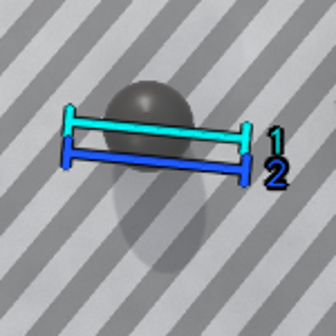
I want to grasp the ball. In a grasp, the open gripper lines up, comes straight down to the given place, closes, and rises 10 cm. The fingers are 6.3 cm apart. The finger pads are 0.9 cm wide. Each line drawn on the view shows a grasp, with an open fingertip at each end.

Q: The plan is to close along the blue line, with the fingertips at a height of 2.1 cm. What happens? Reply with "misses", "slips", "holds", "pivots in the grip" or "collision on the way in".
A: slips
